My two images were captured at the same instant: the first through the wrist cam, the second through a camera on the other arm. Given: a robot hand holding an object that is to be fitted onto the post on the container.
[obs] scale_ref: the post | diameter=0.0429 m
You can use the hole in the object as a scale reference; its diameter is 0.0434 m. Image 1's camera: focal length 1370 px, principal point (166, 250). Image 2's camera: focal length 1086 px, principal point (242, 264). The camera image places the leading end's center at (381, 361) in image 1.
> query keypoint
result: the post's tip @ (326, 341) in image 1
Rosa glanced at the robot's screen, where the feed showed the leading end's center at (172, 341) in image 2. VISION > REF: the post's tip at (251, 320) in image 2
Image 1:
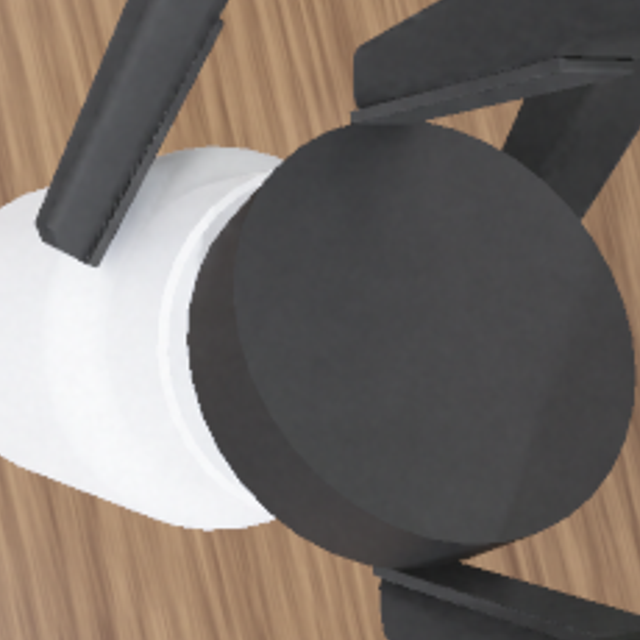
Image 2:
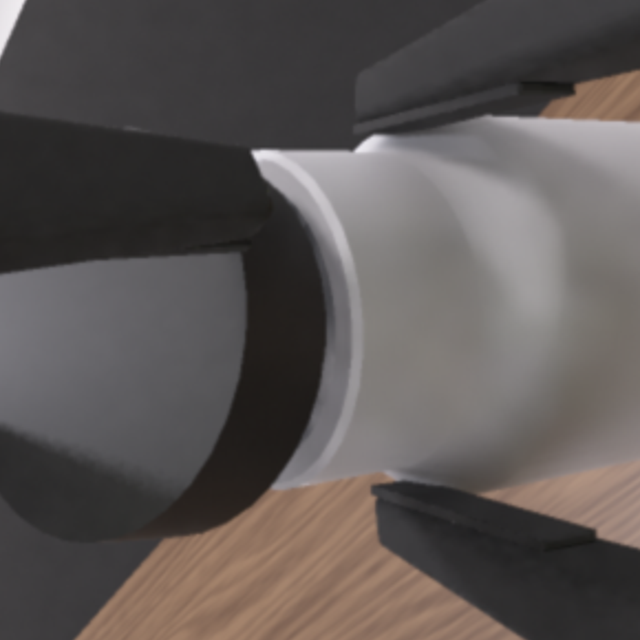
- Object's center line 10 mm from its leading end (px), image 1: (424, 331)
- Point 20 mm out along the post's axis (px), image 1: (417, 345)
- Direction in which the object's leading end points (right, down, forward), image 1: [-0.32, 0.39, 0.86]
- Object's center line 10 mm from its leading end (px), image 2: (112, 333)
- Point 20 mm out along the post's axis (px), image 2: (107, 332)
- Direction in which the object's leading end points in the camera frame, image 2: [0.64, 0.15, 0.75]
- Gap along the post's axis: 10.8 mm
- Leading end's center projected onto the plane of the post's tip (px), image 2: (246, 334)
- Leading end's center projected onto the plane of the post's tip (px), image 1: (334, 358)

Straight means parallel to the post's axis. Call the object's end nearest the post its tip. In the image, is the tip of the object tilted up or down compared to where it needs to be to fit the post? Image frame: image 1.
down

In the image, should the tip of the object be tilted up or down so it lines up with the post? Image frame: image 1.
up

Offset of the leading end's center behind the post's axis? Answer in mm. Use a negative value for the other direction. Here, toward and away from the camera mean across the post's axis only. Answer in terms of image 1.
+1.2

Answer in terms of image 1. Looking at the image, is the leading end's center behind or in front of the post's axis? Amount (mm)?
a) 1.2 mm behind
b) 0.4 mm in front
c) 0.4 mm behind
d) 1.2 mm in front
a

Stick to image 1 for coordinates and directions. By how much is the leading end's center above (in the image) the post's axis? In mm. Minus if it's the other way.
-1.9

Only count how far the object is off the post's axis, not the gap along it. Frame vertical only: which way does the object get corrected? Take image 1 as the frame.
Toward the top

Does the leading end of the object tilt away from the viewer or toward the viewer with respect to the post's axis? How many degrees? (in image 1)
3° away

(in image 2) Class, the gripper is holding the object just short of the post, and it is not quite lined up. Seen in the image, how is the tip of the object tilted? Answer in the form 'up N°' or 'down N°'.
down 9°

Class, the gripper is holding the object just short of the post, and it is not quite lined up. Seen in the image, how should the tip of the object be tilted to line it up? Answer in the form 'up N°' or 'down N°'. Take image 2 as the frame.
up 9°

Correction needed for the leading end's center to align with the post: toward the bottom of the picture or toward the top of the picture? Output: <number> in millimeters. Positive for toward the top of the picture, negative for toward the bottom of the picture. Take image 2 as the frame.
+1.7

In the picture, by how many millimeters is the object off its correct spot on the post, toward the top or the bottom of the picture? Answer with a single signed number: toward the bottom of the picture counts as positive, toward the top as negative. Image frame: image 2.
+1.7 mm
